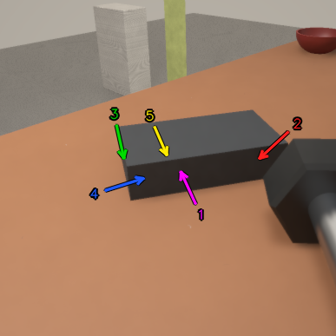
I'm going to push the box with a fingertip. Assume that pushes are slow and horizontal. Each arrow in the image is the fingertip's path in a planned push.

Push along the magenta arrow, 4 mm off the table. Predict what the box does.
It slides, and turns clockwise by about 10° (seen from above).
